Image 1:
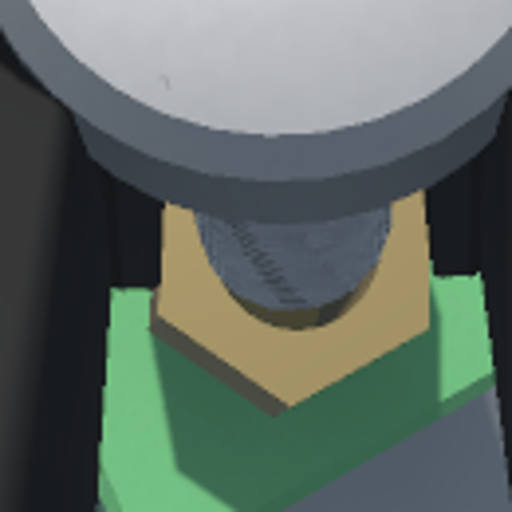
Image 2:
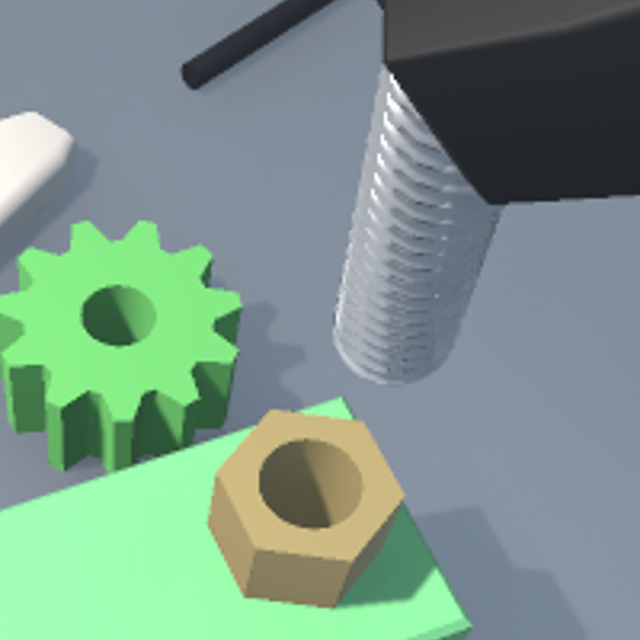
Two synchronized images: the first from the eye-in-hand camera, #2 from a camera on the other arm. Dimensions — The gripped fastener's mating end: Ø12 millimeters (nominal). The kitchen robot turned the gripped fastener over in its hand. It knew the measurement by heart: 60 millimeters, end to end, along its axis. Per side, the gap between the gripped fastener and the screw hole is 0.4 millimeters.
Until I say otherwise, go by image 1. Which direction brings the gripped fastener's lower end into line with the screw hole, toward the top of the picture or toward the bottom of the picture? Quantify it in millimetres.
2.7 mm up

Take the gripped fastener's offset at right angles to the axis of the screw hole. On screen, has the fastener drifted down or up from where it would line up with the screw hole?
Down

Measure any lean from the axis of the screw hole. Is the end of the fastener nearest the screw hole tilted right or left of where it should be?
right

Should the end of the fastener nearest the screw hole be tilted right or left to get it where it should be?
left

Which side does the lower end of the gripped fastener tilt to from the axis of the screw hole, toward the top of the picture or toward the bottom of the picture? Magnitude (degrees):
4 degrees down
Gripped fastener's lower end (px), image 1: (293, 210)
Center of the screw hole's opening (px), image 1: (297, 238)
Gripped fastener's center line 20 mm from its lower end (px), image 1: (290, 128)
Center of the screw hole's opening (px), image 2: (310, 483)
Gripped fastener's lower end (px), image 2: (392, 333)
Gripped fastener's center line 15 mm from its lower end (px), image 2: (420, 233)
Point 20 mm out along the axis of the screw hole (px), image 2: (341, 380)
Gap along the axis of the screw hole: 32.7 mm
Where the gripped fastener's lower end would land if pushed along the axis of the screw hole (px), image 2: (331, 513)
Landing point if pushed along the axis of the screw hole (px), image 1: (243, 275)
